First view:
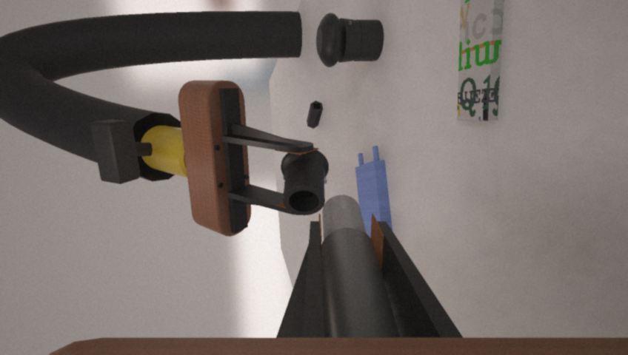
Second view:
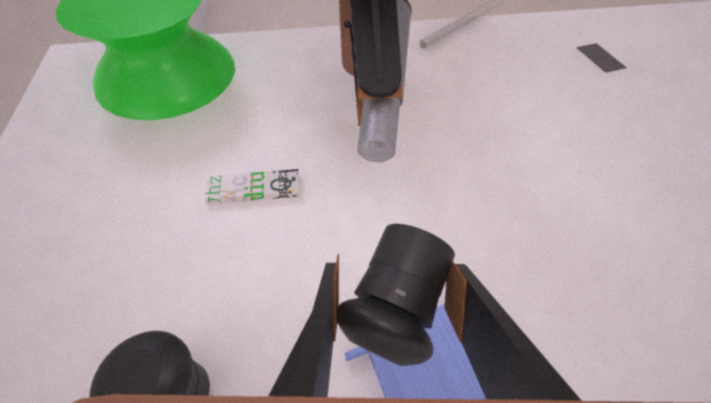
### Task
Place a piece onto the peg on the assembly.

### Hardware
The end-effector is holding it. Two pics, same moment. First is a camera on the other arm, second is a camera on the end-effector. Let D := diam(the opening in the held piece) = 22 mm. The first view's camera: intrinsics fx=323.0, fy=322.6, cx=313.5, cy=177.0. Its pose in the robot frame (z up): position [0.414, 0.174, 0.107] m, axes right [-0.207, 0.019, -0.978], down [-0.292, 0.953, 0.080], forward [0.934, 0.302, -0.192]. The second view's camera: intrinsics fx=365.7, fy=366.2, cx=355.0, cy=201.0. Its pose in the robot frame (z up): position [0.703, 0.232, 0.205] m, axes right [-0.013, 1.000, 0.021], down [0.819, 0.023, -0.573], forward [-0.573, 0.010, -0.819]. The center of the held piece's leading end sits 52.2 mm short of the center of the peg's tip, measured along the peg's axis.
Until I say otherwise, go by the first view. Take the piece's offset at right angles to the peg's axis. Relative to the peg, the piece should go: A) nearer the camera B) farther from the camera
A

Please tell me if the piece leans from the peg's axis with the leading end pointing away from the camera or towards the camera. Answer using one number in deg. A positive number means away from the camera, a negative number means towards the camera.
17.5

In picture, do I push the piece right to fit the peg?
Yes

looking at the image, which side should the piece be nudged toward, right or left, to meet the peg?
right

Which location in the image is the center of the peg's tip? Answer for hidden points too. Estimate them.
[340, 209]

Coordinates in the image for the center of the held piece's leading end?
[303, 201]

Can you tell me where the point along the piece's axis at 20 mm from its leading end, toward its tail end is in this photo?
[304, 182]

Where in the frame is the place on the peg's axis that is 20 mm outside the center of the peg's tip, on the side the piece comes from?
[338, 193]

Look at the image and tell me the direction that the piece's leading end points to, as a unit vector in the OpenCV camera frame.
[0.00, 0.66, -0.75]

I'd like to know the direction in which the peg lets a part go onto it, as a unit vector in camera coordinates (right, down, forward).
[0.00, 0.40, -0.92]

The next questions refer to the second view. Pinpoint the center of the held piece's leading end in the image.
[419, 242]

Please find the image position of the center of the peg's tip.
[375, 154]

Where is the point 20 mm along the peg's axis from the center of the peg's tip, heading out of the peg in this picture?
[371, 188]

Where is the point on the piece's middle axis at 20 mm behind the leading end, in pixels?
[401, 286]

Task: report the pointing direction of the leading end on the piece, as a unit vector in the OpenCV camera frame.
[0.42, -0.84, 0.36]

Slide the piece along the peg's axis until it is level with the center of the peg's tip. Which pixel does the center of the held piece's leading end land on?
[425, 136]

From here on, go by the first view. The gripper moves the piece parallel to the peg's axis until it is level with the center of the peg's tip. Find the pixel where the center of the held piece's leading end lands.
[301, 244]

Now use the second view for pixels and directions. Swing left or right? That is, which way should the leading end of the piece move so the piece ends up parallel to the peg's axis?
Left

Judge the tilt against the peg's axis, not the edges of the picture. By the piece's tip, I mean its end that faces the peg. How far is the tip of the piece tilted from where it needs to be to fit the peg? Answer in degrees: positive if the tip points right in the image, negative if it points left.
+17.5°

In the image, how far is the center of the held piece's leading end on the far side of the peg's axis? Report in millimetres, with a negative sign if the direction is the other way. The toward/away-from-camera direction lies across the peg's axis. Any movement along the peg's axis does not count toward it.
-21

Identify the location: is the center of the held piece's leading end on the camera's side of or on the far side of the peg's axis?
Camera's side
